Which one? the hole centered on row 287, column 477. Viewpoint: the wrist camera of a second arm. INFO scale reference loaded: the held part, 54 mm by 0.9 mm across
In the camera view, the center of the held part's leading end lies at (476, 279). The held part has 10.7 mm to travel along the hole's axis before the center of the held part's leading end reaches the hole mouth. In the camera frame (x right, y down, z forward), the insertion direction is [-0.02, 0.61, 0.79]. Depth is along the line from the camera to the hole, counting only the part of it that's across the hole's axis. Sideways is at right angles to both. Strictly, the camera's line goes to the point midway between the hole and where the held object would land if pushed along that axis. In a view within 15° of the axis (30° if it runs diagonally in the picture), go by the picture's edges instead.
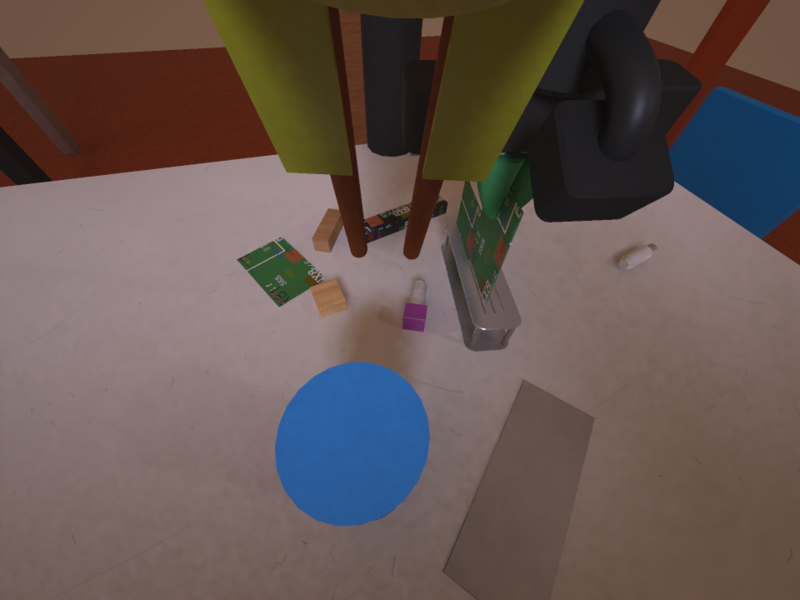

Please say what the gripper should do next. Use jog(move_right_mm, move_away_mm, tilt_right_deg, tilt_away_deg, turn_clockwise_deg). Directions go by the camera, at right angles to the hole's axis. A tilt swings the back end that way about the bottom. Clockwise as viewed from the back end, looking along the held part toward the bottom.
jog(2.6, 1.1, 0, 0, 0)
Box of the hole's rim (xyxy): [469, 264, 486, 313]
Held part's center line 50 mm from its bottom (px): (492, 231)
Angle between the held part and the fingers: 6 degrees
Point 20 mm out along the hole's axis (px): (483, 271)
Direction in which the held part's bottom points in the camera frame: [-0.02, 0.61, 0.79]
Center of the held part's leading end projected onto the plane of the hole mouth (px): (474, 287)
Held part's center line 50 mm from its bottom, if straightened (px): (492, 231)
